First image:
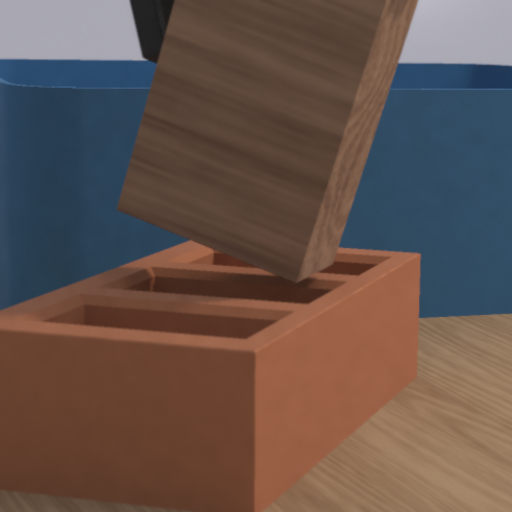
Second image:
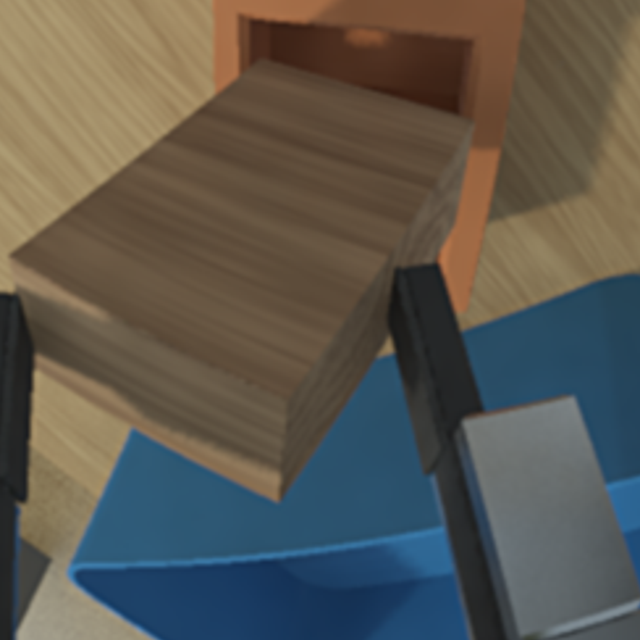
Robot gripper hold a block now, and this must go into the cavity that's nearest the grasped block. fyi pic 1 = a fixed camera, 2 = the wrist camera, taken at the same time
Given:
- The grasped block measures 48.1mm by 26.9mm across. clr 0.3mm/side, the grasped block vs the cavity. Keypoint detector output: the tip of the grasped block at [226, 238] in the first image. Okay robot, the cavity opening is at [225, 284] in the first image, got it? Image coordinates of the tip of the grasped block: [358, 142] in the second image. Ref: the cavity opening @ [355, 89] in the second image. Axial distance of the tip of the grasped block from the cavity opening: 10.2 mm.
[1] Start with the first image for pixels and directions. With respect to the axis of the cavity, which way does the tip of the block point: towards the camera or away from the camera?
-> away
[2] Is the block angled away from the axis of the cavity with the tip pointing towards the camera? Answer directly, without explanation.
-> no
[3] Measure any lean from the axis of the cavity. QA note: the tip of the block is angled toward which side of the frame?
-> Left
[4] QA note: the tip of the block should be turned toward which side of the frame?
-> Right
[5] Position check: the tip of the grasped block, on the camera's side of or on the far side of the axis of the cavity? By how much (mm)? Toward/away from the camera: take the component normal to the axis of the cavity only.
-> 7.3 mm to the far side
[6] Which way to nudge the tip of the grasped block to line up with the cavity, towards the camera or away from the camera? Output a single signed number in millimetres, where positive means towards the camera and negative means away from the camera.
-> 7.3
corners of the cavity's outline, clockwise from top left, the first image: [108, 286], [154, 268], [338, 282], [302, 302]
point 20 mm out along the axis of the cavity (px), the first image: [225, 202]
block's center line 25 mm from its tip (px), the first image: [255, 142]
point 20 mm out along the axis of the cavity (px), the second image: [342, 140]
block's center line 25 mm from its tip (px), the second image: [303, 206]
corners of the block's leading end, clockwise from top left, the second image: [261, 57], [475, 119], [455, 225], [258, 159]
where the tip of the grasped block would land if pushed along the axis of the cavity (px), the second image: [363, 116]
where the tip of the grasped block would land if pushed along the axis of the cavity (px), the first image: [226, 279]
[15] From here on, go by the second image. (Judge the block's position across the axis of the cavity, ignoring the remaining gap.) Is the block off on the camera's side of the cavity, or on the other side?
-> the other side
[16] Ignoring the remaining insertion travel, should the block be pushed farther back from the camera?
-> No.
